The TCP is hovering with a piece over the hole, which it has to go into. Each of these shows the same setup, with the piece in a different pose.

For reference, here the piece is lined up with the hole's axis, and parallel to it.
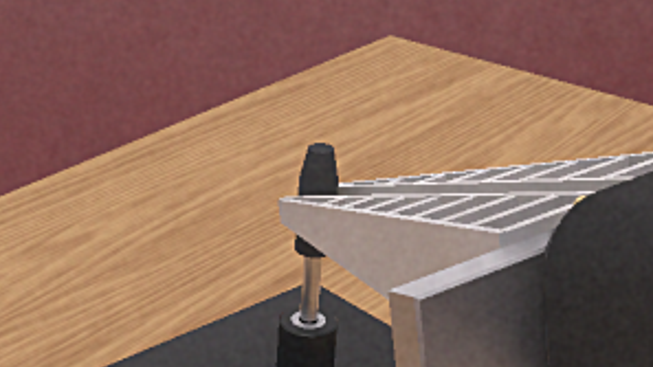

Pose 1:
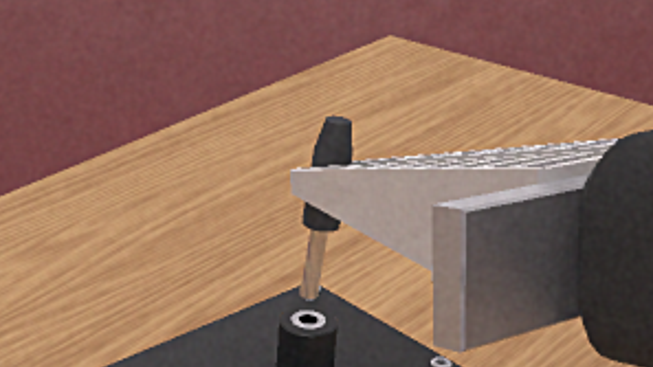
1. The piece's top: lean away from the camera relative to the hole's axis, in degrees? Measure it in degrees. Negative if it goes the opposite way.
4
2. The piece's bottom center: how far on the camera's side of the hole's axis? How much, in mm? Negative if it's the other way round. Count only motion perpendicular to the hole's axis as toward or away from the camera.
-2
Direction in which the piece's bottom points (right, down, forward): [-0.10, 0.88, 0.46]

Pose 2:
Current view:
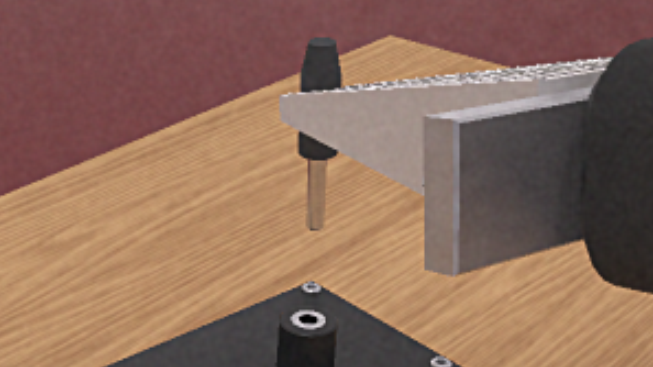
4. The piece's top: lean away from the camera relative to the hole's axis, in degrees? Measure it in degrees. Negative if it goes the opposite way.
-1
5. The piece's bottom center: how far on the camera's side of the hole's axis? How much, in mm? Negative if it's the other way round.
0
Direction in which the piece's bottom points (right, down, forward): [0.03, 0.85, 0.53]

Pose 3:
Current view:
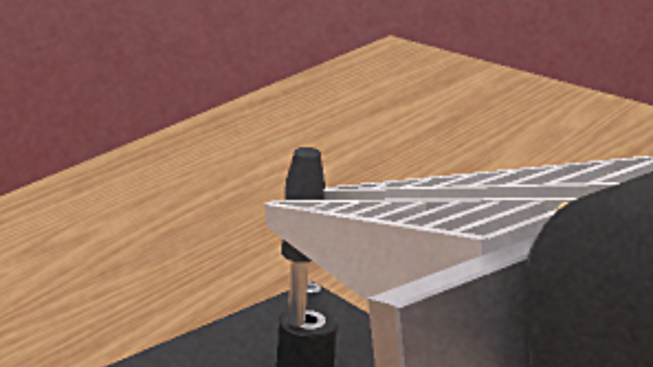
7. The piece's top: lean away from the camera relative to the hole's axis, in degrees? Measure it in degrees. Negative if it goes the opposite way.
0
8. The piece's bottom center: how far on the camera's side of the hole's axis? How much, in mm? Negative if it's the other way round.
2
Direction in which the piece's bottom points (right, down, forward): [0.00, 0.86, 0.52]

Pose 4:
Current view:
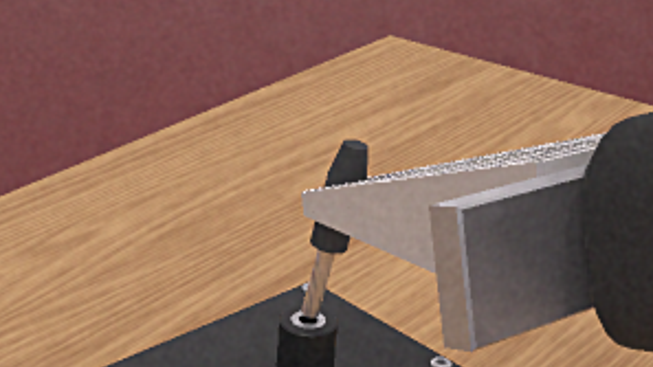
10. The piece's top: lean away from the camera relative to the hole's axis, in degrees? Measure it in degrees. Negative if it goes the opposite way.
3
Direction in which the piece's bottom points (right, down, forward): [-0.17, 0.86, 0.49]

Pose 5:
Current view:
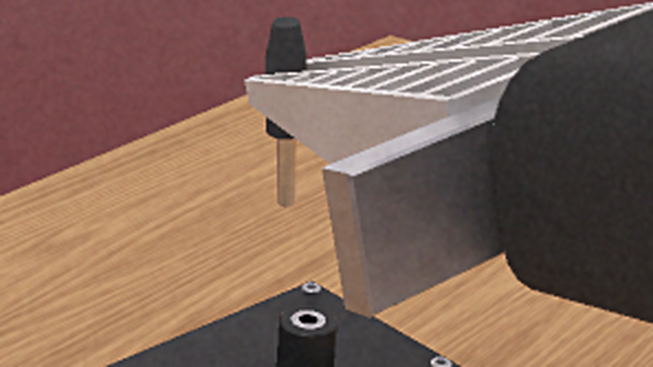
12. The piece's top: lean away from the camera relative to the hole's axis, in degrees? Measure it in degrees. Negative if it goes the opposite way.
-5
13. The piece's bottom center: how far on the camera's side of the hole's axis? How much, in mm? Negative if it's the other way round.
-3
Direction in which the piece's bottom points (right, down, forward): [0.06, 0.81, 0.59]

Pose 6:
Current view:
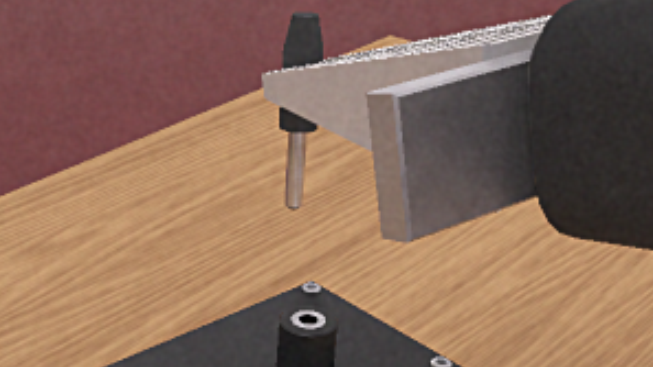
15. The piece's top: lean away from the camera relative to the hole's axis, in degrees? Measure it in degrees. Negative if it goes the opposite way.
6
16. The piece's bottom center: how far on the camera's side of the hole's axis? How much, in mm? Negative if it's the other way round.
-5
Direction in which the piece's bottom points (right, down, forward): [-0.02, 0.91, 0.42]

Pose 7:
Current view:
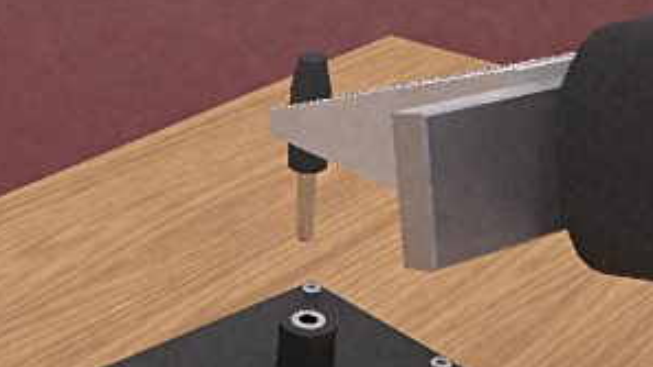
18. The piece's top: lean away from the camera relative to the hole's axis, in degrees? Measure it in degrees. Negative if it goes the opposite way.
-4
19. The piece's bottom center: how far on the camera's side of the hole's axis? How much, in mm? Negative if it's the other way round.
1
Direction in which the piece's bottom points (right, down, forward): [0.03, 0.82, 0.57]
